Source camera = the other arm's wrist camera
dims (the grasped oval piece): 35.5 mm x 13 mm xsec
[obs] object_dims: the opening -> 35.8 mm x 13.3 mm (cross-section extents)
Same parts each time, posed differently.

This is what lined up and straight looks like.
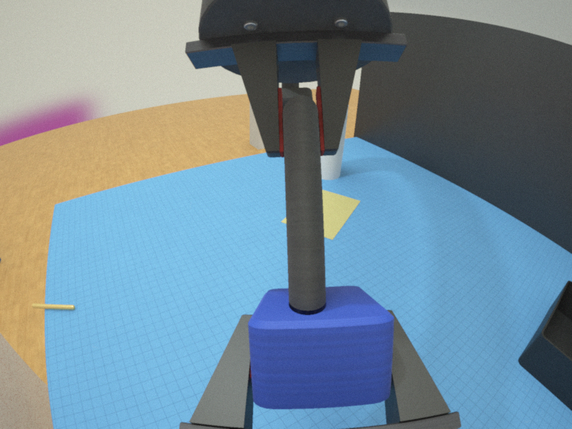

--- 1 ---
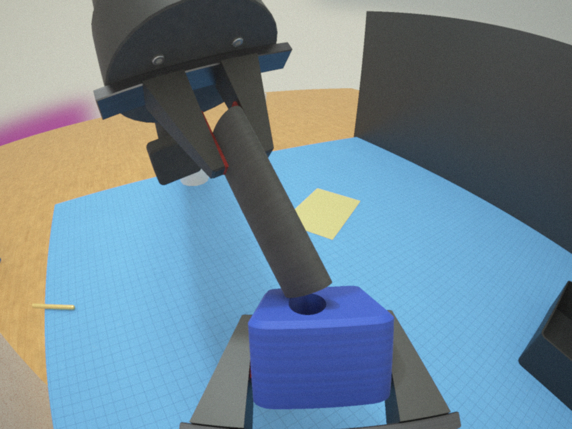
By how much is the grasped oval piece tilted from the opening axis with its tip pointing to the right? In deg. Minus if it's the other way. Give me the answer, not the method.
25
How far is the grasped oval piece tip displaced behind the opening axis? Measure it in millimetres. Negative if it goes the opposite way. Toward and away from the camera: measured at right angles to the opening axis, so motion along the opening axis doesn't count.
2
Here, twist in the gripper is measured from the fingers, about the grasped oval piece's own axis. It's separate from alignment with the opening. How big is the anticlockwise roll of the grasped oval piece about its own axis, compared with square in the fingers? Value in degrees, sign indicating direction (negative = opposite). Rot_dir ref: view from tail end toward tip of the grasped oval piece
0
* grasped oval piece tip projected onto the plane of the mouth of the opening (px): (306, 301)
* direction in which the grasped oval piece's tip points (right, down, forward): [0.46, 0.88, -0.11]

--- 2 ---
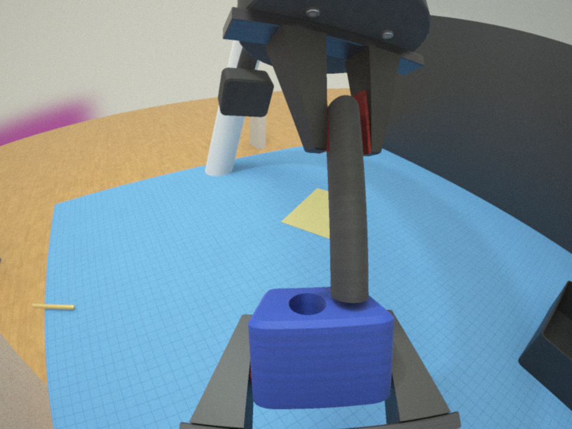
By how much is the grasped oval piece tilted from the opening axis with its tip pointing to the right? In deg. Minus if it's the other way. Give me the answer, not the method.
-1
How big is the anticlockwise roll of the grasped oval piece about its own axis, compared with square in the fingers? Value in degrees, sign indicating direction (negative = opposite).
-27
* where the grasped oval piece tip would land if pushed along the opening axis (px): (348, 300)
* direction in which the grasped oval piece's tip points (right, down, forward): [0.02, 0.99, -0.12]

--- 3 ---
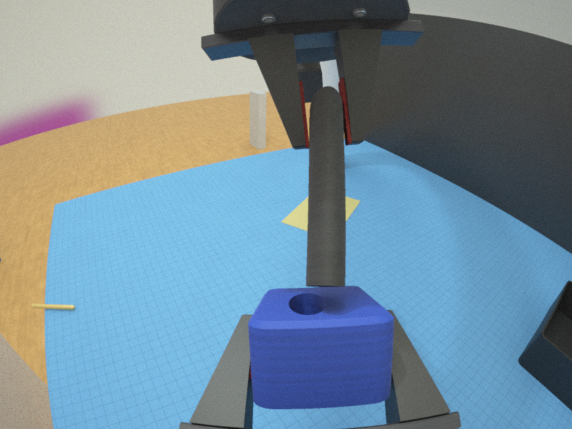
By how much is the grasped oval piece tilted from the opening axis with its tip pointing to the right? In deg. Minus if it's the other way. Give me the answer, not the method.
-3
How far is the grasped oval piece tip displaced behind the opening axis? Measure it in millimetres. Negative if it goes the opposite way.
-4
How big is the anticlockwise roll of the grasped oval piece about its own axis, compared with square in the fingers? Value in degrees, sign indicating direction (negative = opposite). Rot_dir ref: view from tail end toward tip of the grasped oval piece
1
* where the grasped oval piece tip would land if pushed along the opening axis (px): (325, 304)
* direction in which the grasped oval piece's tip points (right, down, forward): [-0.04, 0.97, -0.24]

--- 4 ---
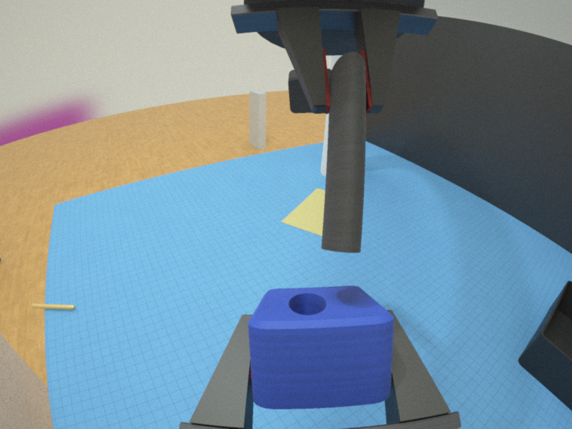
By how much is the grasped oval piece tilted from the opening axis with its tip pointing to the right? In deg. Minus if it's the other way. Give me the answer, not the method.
-6
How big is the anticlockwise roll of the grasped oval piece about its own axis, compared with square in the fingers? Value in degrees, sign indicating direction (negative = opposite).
0
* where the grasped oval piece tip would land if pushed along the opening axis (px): (341, 301)
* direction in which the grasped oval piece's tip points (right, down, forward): [-0.07, 1.00, -0.06]

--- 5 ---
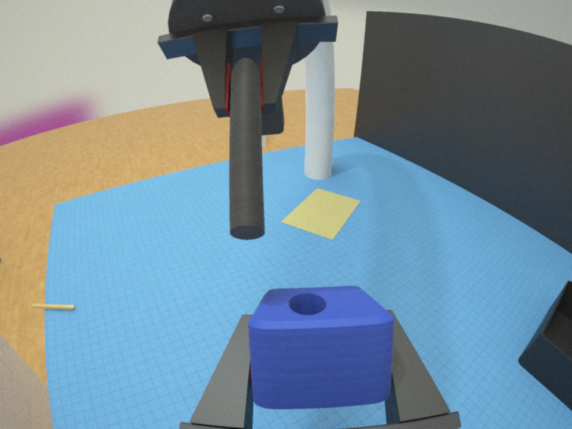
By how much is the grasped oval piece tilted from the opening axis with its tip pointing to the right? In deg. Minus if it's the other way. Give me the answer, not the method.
1
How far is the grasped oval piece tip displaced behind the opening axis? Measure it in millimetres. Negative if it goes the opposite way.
7
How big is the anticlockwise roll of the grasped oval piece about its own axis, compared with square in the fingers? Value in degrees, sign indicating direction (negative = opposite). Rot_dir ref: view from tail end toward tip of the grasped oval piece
8
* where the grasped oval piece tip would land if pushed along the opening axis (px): (250, 300)
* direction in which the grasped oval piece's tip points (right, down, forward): [0.05, 0.98, -0.21]

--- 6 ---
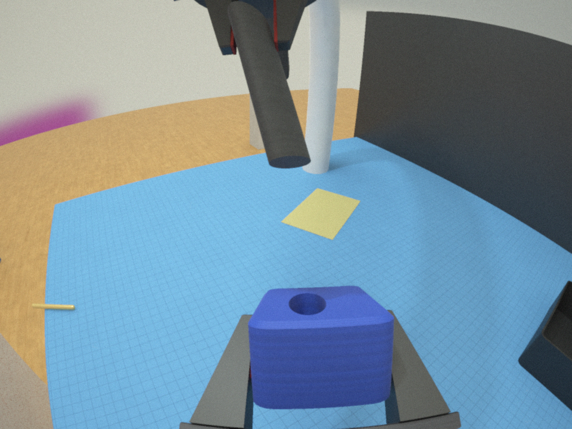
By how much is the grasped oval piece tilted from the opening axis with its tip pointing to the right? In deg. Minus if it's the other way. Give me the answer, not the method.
13
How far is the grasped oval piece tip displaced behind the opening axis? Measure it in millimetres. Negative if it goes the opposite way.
6
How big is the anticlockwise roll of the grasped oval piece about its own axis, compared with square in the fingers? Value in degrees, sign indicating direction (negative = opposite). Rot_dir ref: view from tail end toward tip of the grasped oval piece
-16
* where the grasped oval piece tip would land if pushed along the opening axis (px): (296, 299)
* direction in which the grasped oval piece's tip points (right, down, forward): [0.26, 0.96, -0.01]

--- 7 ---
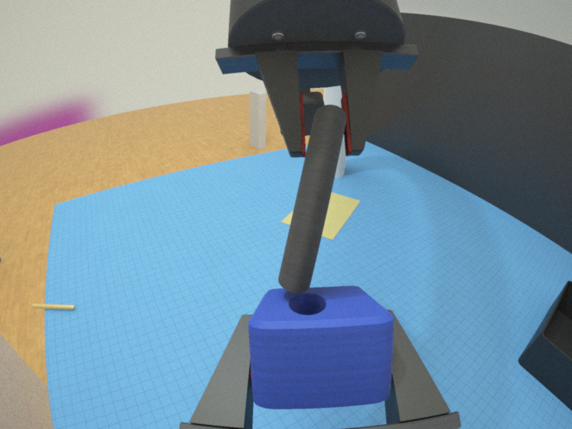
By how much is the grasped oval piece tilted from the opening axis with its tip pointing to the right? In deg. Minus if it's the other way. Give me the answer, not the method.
-15
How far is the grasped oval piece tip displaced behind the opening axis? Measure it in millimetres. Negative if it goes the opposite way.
15
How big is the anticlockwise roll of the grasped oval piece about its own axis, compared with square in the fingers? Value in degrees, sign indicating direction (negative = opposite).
-1
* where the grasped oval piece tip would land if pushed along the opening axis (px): (294, 294)
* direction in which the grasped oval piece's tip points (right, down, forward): [-0.22, 0.98, 0.03]
